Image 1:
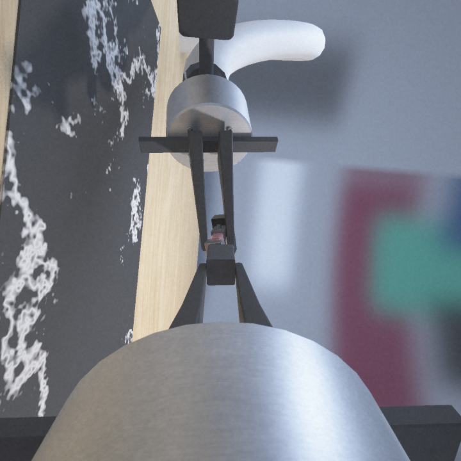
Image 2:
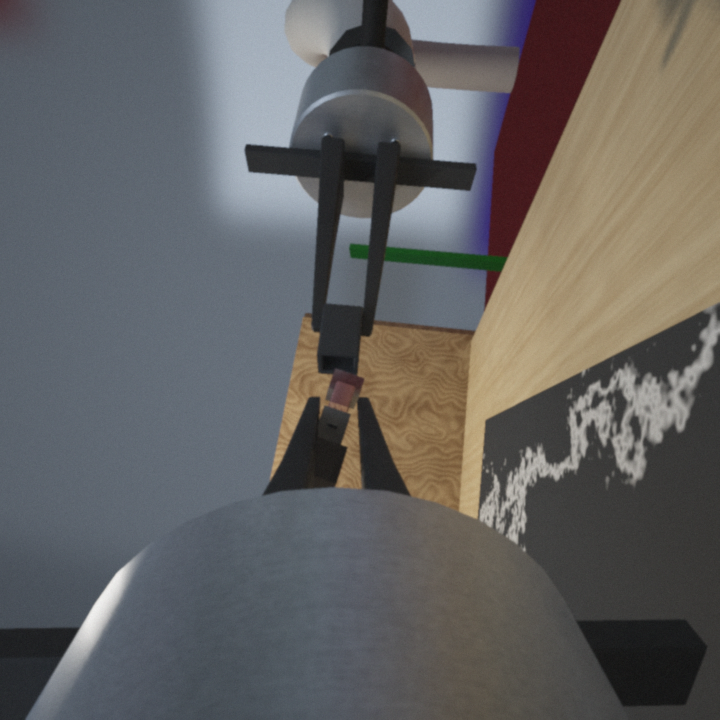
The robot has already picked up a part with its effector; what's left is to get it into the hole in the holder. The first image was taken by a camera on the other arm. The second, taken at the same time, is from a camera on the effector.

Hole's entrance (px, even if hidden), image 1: (220, 256)
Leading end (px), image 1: (213, 251)
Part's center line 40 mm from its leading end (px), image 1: (225, 233)
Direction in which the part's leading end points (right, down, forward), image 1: [-0.17, 0.29, -0.94]
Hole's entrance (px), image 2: (337, 365)
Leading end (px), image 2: (347, 379)
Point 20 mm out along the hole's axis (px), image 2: (332, 411)
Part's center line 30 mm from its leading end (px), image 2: (323, 451)
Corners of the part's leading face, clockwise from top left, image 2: (335, 368), (364, 378), (359, 389), (332, 380)
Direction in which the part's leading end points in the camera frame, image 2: [0.27, -0.83, 0.49]
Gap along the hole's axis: 6 mm
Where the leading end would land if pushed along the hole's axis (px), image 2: (349, 365)
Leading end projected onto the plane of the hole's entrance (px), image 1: (213, 255)

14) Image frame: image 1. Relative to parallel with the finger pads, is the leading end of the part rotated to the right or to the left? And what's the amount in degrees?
Left, 16.6 degrees

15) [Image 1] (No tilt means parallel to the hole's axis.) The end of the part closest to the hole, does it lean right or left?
It leans left.

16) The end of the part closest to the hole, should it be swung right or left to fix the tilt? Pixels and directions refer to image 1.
It should be swung right.

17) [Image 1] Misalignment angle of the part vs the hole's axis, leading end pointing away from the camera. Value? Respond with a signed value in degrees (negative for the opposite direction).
-0.3

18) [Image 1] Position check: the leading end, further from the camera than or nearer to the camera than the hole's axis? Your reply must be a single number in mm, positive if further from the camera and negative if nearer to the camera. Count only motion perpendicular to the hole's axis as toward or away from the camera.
0

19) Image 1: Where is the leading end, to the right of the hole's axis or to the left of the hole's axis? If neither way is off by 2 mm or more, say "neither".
Left

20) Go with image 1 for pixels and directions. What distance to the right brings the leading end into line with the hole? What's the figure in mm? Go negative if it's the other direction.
5

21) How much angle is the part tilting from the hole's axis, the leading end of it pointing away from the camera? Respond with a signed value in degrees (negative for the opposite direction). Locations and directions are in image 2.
-1.2
